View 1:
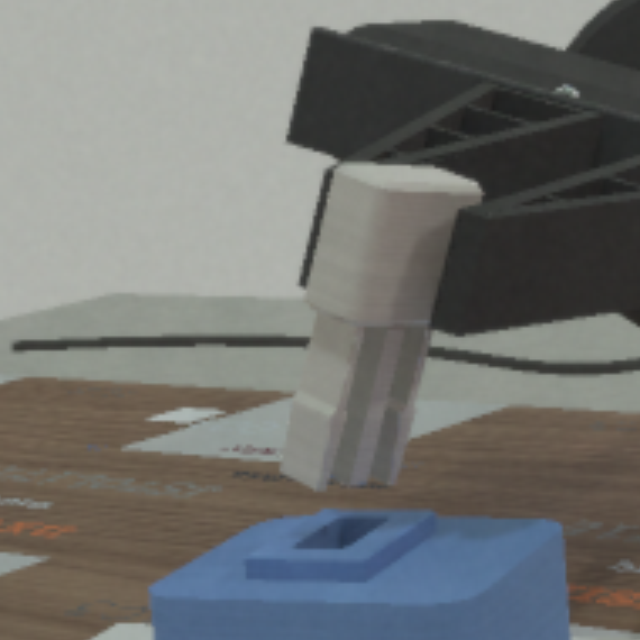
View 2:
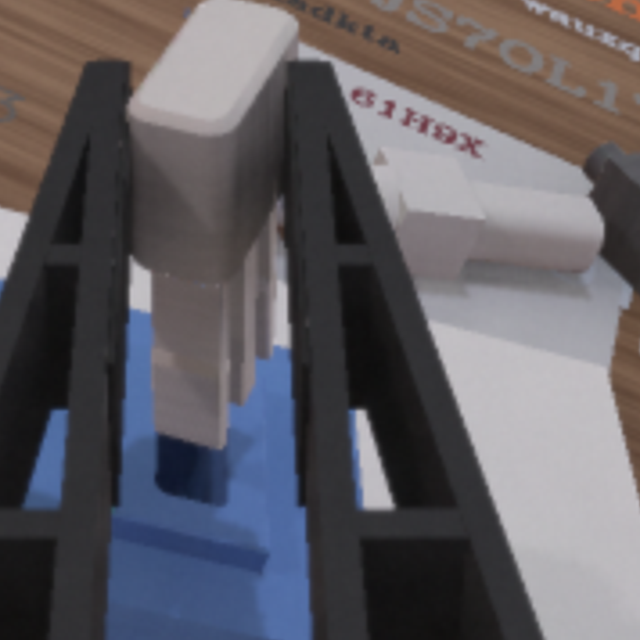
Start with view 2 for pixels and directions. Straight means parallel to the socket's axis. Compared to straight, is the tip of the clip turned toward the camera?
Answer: No

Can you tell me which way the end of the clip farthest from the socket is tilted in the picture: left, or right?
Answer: Left

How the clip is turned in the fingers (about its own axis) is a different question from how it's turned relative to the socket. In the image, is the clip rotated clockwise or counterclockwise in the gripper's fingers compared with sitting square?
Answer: clockwise

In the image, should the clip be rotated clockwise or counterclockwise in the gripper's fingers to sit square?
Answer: counterclockwise

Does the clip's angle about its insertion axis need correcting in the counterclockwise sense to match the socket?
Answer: Yes.

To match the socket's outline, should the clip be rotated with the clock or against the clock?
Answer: against
